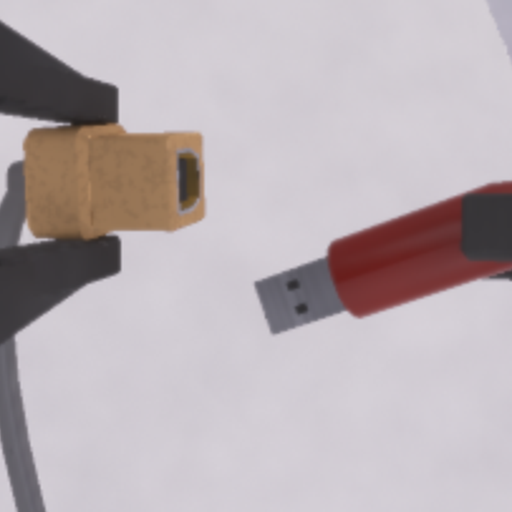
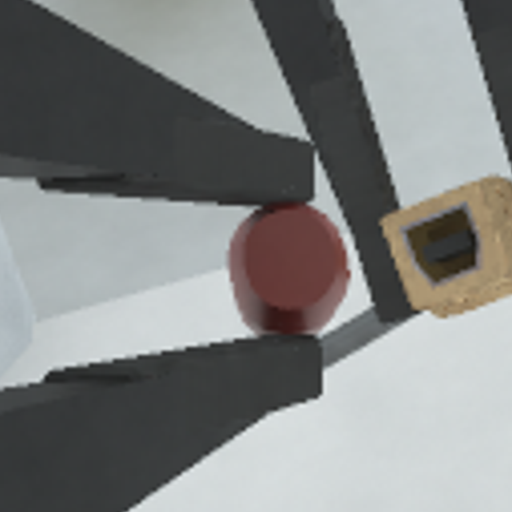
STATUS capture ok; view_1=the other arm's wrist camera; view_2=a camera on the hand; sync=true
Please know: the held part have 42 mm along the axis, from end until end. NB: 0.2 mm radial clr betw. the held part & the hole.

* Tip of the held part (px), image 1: [269, 305]
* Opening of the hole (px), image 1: [188, 180]
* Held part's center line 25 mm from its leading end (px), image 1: [430, 249]
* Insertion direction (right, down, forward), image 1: [-0.94, 0.01, 0.34]
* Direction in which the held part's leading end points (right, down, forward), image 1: [-0.87, 0.36, 0.33]
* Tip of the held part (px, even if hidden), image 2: [283, 297]
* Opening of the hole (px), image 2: [444, 246]
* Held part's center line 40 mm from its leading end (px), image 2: [289, 261]
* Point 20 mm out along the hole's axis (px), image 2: [406, 246]
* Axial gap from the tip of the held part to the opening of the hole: 12.3 mm
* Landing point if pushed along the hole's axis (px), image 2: [314, 294]
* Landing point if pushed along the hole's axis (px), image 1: [192, 301]
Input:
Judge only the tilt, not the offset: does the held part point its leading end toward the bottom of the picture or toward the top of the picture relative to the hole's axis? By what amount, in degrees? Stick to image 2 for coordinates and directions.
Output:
Down, 5.8°
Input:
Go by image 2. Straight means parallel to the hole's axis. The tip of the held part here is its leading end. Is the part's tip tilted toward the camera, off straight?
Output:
No.
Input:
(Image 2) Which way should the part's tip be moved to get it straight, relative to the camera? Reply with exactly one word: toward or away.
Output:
toward
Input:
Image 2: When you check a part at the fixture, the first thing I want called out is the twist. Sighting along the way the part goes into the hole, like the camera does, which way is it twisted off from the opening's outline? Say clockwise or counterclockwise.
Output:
clockwise
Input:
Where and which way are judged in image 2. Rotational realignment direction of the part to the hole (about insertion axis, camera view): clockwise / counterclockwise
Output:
counterclockwise
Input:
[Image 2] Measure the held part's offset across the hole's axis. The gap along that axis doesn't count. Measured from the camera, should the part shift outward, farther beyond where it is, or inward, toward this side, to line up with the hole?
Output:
Inward
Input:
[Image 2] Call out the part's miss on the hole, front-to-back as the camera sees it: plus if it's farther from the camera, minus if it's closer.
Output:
+17.7 mm
